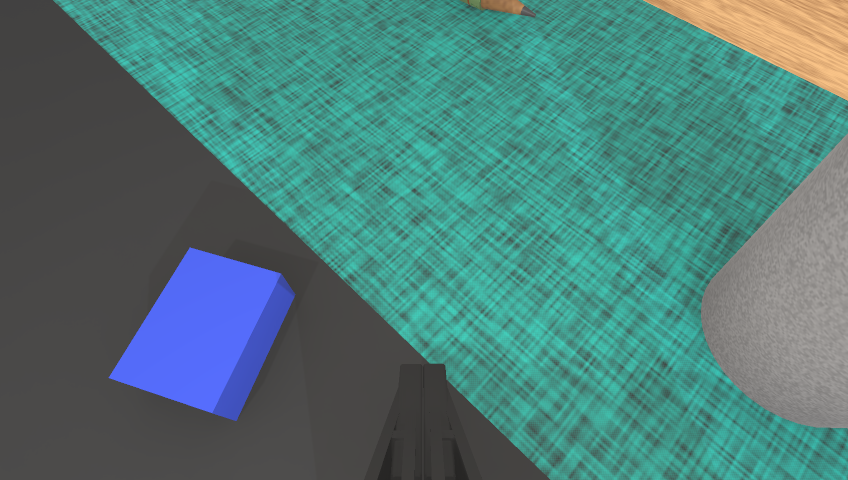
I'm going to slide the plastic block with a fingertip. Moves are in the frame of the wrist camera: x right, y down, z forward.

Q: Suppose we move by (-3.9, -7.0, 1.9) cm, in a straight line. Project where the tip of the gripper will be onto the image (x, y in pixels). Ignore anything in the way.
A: (294, 132)

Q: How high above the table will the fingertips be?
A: 2.8 cm

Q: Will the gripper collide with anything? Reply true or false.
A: false

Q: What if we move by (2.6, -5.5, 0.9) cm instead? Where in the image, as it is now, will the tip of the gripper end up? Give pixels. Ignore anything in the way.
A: (514, 177)

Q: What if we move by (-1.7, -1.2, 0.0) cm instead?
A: (359, 338)
